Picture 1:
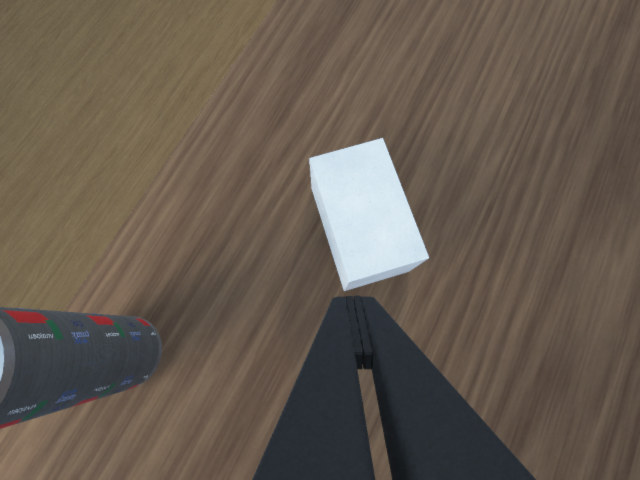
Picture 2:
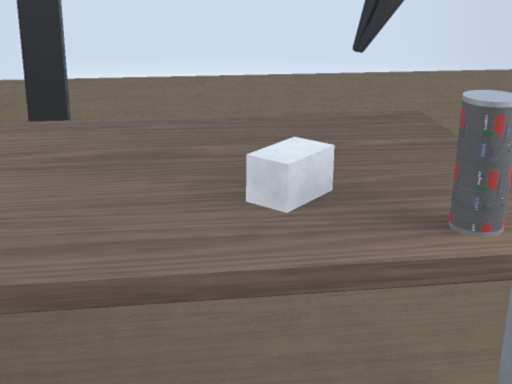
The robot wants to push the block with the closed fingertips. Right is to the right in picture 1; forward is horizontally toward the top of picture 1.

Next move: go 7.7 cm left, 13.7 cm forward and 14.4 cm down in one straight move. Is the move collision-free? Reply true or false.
true
